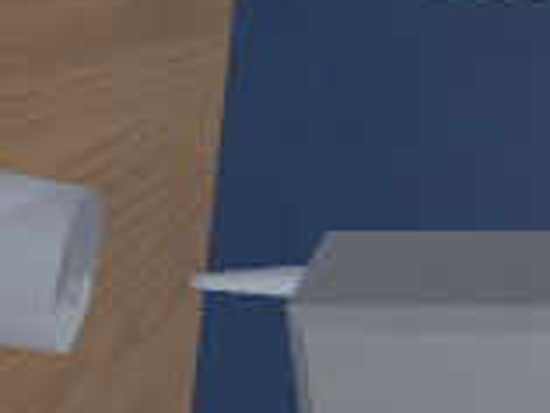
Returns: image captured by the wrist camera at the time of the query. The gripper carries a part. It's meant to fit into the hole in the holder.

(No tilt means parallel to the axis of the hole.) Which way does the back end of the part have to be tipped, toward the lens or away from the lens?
Away from the lens
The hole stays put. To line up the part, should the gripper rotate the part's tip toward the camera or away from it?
Rotate the tip 10.9° toward the camera.
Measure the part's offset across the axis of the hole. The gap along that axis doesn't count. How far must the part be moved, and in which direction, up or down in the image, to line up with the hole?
1.2 mm down
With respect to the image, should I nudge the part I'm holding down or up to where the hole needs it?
down
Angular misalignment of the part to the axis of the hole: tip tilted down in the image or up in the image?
Down
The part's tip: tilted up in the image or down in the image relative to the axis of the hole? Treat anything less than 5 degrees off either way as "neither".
Down
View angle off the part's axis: 71.8 degrees
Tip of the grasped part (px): (193, 281)
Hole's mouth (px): (78, 270)
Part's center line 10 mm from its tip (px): (275, 281)
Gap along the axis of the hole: 0.0132 m
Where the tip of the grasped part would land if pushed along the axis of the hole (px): (81, 261)
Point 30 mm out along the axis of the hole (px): (329, 315)
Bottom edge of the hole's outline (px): (70, 308)
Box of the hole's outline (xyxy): [66, 233, 88, 308]
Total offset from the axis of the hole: 0.0016 m
